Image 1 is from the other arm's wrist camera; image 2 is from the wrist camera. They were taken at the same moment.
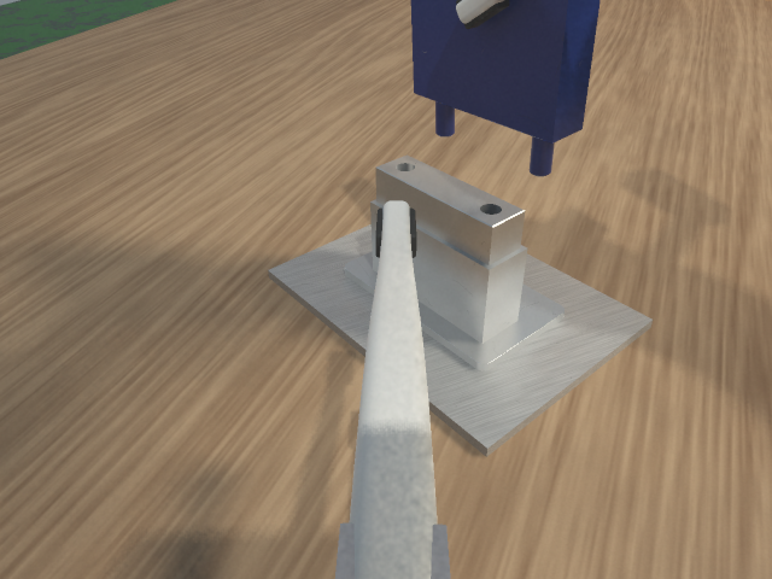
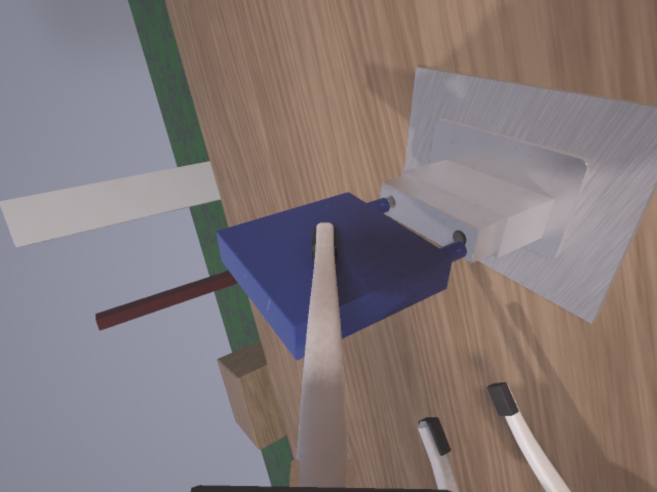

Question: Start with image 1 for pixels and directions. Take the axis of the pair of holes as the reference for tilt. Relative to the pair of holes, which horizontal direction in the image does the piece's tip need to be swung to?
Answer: Left
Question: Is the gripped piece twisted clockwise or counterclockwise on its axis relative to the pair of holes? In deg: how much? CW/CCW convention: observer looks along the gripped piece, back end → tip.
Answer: Clockwise, 1°
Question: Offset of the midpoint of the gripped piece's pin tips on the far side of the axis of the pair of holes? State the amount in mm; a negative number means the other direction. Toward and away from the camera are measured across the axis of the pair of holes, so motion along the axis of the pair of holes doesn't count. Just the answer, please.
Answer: -3.7
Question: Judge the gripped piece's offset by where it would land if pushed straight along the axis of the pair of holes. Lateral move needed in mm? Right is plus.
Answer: -15.9 mm
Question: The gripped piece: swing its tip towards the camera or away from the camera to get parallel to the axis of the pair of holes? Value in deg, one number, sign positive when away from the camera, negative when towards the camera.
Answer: -1
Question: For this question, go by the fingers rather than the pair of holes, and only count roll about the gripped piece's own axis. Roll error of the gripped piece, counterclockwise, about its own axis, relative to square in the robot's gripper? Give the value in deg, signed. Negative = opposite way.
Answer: -1
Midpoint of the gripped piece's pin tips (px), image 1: (489, 151)
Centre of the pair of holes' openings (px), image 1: (445, 186)
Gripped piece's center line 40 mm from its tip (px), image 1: (494, 40)
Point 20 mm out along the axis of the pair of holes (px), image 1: (447, 139)
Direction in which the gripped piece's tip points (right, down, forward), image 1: [0.06, 0.79, 0.60]
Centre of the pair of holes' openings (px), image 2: (422, 218)
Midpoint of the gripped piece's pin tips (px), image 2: (419, 224)
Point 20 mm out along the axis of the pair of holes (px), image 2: (392, 229)
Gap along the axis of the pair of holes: 17.2 mm
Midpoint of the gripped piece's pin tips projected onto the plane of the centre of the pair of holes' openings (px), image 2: (446, 215)
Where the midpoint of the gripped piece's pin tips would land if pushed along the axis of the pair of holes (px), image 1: (485, 193)
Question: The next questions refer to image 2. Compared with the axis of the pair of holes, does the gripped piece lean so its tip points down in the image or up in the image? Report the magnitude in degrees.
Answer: Up, 1°
